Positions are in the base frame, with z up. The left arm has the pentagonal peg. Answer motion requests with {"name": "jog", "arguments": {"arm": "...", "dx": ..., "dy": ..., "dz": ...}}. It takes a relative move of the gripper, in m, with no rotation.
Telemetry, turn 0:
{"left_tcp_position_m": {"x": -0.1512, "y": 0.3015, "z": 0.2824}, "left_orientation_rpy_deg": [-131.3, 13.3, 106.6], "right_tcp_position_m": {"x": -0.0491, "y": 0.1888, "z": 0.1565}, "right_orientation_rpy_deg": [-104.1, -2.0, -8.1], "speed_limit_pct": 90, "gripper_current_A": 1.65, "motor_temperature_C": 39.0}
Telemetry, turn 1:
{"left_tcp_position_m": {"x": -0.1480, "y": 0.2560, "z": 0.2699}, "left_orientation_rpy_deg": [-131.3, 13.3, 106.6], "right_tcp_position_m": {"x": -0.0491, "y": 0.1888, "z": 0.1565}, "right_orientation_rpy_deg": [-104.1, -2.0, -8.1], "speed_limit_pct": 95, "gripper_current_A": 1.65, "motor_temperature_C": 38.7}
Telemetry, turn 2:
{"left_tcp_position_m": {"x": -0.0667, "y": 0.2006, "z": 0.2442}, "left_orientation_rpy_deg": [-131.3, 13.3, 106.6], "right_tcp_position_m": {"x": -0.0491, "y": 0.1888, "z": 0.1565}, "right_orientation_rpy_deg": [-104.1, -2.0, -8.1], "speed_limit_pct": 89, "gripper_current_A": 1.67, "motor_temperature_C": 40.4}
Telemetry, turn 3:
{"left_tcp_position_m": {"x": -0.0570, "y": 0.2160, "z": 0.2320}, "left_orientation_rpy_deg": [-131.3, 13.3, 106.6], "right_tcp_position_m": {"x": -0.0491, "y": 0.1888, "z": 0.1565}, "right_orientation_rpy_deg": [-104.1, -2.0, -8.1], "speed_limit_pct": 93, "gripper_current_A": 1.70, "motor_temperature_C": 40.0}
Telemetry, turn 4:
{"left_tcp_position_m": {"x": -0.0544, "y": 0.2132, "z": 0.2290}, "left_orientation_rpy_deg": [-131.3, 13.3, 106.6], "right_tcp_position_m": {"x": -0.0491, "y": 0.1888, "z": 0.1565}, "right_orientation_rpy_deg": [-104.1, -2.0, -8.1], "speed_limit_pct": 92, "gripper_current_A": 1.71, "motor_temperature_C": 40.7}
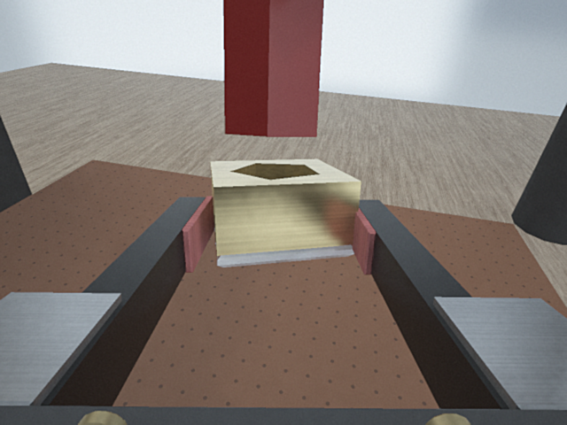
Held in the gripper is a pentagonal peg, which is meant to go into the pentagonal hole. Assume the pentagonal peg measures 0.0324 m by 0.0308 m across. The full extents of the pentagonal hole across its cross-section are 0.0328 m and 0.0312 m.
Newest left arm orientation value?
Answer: [-131.3, 13.3, 106.6]
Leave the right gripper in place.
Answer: {"name": "jog", "arguments": {"arm": "right", "dx": 0.0000, "dy": 0.0000, "dz": 0.0000}}
